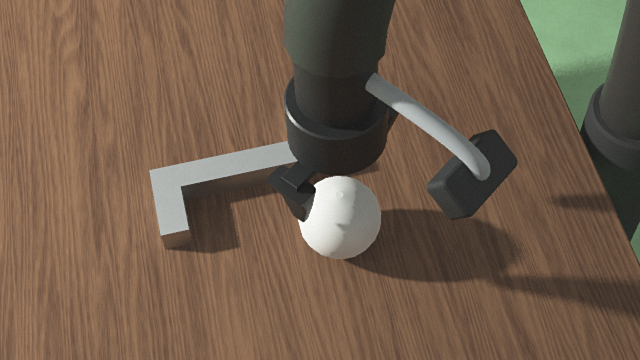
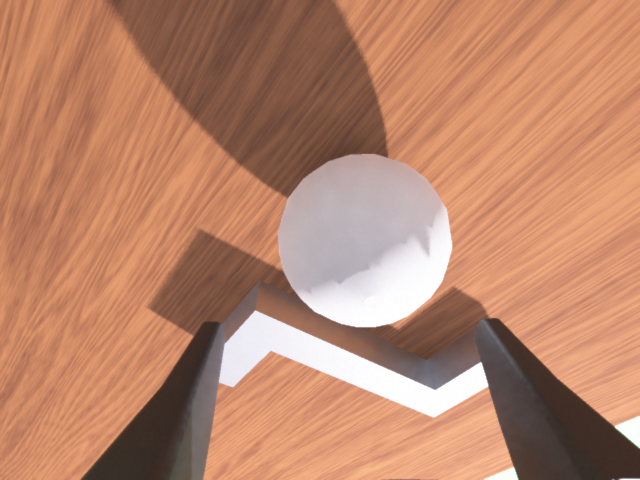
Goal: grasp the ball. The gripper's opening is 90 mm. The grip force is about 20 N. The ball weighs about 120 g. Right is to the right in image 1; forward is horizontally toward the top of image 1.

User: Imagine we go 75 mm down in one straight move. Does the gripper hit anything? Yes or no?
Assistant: Yes
